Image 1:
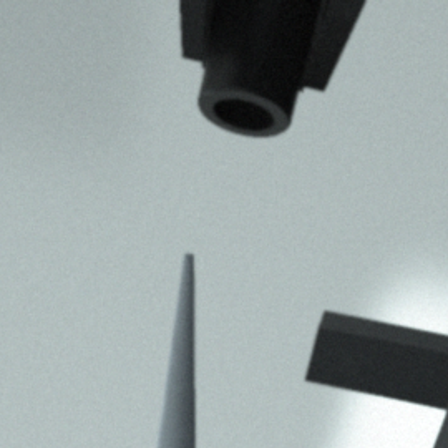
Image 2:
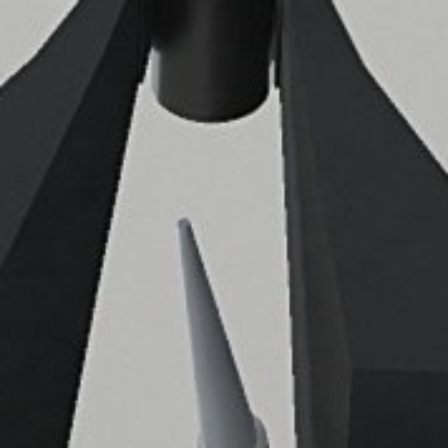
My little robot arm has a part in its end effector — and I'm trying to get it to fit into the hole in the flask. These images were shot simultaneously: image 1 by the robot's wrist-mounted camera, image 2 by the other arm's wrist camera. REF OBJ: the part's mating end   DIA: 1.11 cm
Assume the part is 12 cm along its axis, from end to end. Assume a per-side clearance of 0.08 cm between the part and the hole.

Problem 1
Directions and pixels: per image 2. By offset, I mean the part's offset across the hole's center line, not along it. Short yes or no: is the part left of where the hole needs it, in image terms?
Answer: Yes
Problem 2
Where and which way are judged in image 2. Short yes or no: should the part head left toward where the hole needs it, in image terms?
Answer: No
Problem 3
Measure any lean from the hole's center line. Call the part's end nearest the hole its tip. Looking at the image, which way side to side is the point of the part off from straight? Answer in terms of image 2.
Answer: Left
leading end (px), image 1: (189, 254)
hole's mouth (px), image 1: (243, 115)
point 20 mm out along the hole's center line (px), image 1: (218, 222)
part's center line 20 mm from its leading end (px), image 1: (182, 357)
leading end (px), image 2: (183, 222)
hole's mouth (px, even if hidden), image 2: (211, 87)
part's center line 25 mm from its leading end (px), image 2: (206, 329)
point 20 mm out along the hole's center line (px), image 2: (209, 183)
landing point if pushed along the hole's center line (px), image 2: (184, 91)
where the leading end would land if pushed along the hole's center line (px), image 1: (222, 107)
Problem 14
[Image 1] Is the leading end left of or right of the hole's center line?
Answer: left
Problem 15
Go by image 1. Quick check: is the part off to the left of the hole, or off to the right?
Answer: It's off to the left.
